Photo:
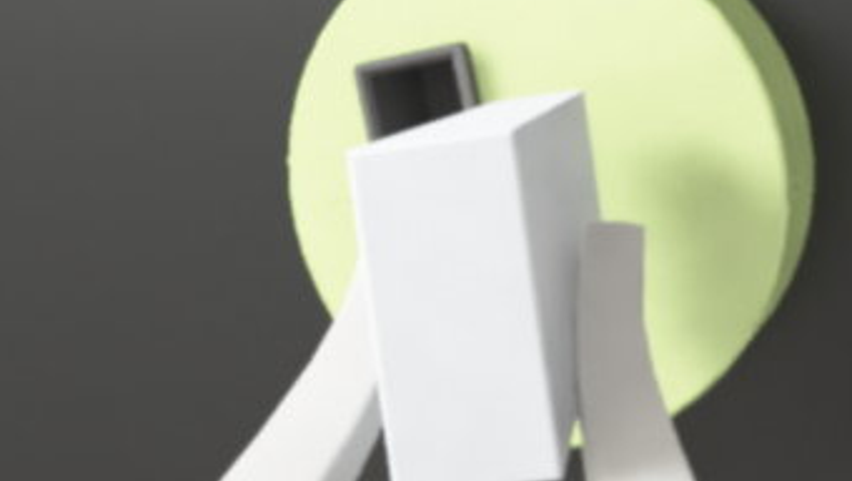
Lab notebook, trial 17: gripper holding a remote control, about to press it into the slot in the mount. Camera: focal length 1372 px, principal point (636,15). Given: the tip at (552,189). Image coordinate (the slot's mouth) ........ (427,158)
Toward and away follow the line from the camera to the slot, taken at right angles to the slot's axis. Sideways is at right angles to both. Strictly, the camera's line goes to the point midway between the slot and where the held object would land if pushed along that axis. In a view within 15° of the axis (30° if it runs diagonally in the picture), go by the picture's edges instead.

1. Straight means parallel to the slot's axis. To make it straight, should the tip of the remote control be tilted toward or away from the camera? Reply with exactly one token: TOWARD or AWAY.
TOWARD
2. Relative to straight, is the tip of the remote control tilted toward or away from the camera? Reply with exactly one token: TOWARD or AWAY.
AWAY
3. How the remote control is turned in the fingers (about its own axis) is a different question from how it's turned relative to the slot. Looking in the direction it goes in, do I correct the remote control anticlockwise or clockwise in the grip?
clockwise
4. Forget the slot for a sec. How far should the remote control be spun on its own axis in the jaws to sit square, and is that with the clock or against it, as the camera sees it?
9 degrees with the clock
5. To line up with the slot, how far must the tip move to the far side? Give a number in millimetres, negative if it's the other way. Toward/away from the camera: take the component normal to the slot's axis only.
28.4
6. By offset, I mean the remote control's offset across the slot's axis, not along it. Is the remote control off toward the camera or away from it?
toward
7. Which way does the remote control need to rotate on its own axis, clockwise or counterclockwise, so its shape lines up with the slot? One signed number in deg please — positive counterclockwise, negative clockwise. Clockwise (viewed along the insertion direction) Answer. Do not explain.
4
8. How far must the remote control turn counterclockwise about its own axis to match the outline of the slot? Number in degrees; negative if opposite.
4
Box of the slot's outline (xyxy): [366, 58, 490, 256]
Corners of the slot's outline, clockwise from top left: (366,75), (450,58), (490,242), (405,256)
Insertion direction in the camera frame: [0.31, -0.07, 0.95]
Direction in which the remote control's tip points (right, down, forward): [0.02, 0.02, 1.00]
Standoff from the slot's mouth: 12.8 mm
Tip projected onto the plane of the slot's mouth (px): (577,176)
